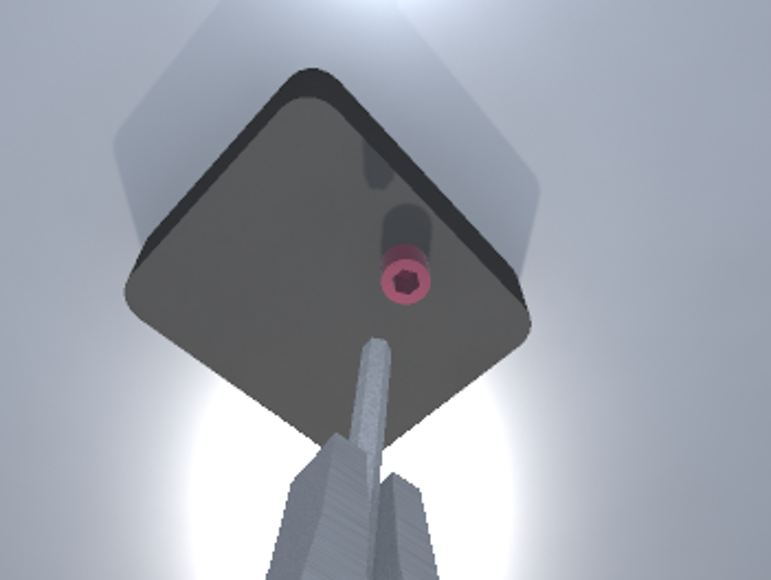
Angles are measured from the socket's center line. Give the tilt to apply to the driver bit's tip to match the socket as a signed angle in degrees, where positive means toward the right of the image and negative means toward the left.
-4°
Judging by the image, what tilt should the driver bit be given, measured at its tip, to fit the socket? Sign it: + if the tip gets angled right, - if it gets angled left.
-4°
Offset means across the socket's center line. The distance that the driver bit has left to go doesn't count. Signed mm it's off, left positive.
8.1 mm
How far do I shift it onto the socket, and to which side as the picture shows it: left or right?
8.1 mm to the right
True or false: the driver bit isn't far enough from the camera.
False
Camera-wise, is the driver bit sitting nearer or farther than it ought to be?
farther
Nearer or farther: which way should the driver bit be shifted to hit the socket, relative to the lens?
Nearer
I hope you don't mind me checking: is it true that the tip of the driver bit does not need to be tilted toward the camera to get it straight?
No
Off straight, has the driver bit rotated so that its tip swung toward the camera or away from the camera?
Away from the camera
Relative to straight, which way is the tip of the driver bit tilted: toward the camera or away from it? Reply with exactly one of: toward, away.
away
